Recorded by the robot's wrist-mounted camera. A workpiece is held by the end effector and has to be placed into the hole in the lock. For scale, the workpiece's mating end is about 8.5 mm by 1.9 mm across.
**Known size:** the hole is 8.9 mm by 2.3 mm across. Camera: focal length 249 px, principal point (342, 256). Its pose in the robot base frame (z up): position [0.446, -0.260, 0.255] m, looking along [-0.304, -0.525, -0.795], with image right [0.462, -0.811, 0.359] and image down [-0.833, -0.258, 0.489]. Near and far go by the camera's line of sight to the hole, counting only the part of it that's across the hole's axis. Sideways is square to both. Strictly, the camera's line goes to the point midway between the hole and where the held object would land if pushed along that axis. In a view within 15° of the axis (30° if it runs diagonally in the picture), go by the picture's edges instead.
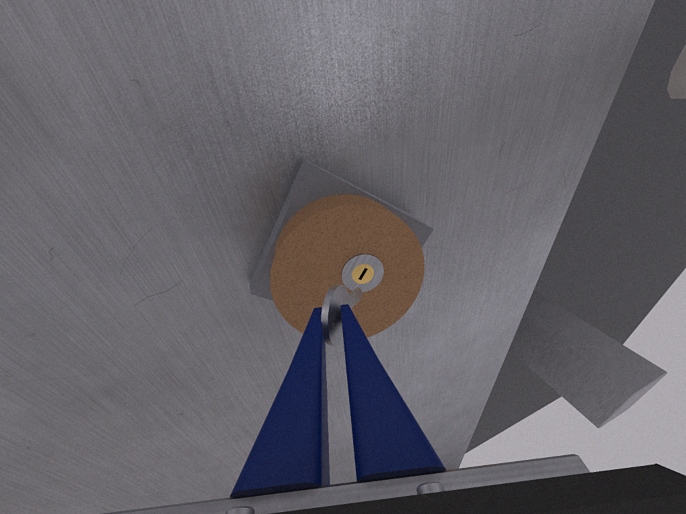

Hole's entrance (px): (362, 274)
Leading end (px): (360, 293)
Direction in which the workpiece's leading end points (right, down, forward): [0.37, -0.15, 0.92]
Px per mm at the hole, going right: 1.6
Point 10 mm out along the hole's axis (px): (366, 281)
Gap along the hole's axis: 20.7 mm
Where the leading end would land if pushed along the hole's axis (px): (353, 275)
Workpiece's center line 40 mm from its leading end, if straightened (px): (381, 345)

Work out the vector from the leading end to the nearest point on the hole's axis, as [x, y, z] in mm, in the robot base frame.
[3.4, -5.4, 1.3]

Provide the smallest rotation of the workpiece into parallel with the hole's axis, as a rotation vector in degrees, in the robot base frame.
[34, 1, 0]

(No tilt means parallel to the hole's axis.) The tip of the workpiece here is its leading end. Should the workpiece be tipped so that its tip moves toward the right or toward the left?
Its tip should move toward the left.

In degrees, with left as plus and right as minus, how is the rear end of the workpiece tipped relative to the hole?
+22°

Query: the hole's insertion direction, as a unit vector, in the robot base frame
[0.00, -0.23, -0.97]

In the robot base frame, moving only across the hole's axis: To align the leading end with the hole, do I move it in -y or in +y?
-y

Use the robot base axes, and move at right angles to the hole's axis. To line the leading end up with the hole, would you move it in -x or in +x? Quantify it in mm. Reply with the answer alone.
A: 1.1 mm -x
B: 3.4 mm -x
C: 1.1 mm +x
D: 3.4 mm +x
D

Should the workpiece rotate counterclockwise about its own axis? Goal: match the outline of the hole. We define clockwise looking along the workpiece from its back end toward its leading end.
No

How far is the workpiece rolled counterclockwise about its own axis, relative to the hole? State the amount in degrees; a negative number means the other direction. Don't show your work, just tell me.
33

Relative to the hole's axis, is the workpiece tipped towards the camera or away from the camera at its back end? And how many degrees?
Towards, 27 deg

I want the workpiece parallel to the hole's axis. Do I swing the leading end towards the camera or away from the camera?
Towards
